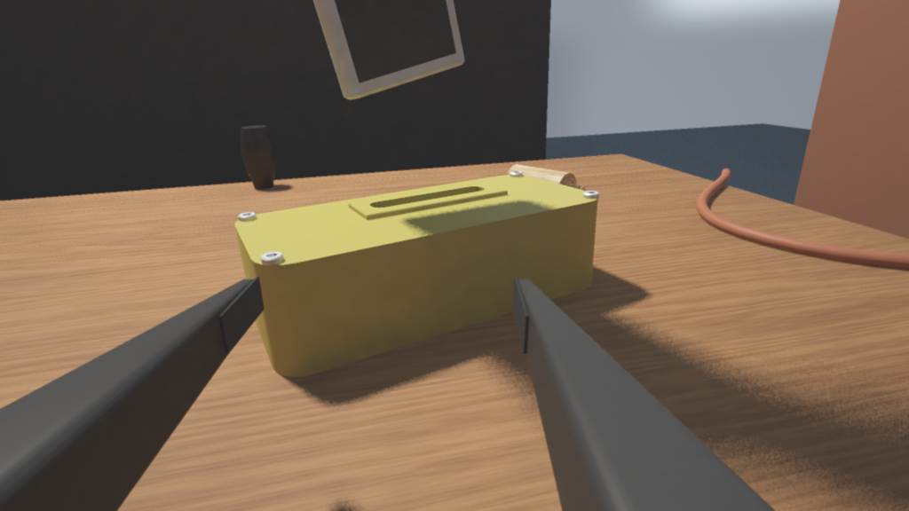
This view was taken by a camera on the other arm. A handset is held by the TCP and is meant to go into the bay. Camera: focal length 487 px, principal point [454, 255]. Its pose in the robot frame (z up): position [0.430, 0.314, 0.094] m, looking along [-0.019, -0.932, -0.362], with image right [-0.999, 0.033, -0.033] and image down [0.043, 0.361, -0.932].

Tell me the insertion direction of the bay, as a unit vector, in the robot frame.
[0.00, 0.00, -1.00]
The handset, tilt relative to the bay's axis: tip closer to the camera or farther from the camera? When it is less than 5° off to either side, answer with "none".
Farther
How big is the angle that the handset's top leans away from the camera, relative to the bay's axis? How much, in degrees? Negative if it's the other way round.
-7
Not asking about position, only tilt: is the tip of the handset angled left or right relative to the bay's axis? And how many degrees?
Right, 11°
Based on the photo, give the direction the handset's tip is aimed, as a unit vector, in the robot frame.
[-0.18, -0.12, -0.98]
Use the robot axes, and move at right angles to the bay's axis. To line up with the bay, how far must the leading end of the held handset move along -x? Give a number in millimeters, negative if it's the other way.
6.3
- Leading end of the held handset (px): [407, 80]
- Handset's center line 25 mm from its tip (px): [390, 11]
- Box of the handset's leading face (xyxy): [348, 63, 461, 99]
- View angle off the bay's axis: 76°
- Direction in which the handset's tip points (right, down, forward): [0.21, 0.86, 0.47]
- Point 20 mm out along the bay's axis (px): [427, 149]
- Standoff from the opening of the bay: 47.3 mm
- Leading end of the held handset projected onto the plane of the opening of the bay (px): [414, 197]
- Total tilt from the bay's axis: 13°
